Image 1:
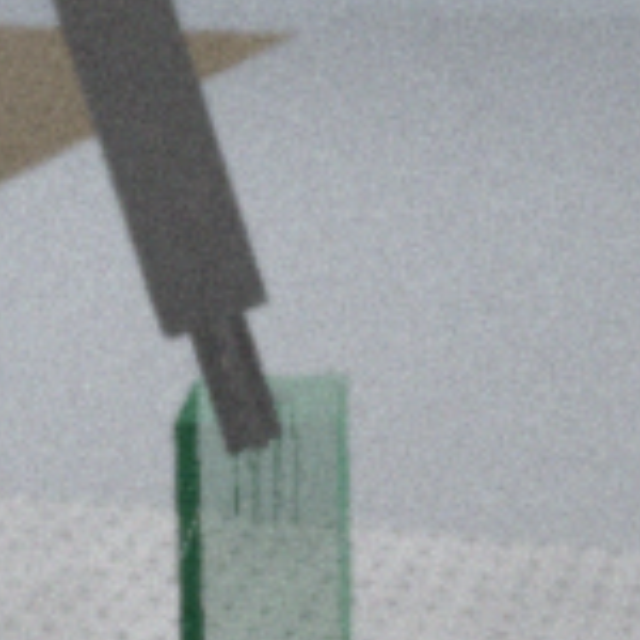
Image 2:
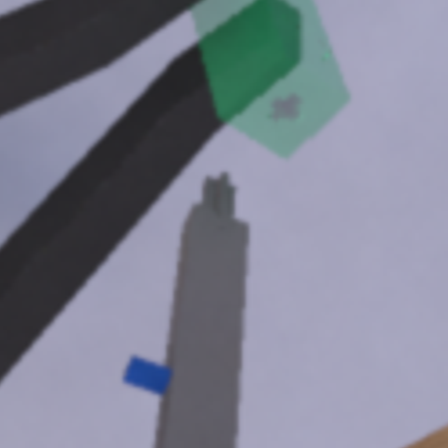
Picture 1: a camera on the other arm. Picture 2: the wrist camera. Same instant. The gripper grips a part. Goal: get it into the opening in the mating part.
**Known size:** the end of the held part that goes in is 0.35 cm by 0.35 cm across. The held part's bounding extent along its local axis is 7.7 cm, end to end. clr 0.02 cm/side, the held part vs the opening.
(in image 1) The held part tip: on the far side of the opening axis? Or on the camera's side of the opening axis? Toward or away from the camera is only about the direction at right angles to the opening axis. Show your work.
Image 1: tip at (255, 443), opening at (263, 397)
Image 2: tip at (219, 184), opening at (285, 109)
Let g be the gap along the axis, d the offset away from image 1's camera, and s the offset to the right in image 1
s ≈ -0.6 mm
In image 1 it looks -2.7 mm out along the axis: 0.96 g + 0.29 d = -2.7
In image 2 it looks -9.6 mm across the axis (right is positive): 0.78 d + 0.62 s = -9.6
Solving: g = 0.8 mm, d = -11.8 mm
Answer: Camera's side

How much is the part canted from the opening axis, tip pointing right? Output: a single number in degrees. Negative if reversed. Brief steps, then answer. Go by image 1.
Tip at (255, 443)
20 mm back along its center line: (156, 135)
If it were straight, that would be at (247, 121)
The difference has a component of 91.6 px left
At about 16.74 px/mm, that's 91.6 / 16.74 = 5.5 mm
Its back end leans asin(5.5 / 20) = 16° that way, so its tip points right
Answer: 16
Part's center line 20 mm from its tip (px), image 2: (210, 287)
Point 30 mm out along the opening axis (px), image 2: (348, 303)
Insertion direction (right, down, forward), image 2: [-0.24, -0.50, 0.83]
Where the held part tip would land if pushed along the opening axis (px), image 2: (218, 180)
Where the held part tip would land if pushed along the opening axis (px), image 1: (255, 455)

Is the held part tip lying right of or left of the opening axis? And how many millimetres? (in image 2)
9.3 mm left

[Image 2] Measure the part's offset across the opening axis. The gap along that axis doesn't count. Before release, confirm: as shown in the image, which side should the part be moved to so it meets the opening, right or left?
Right
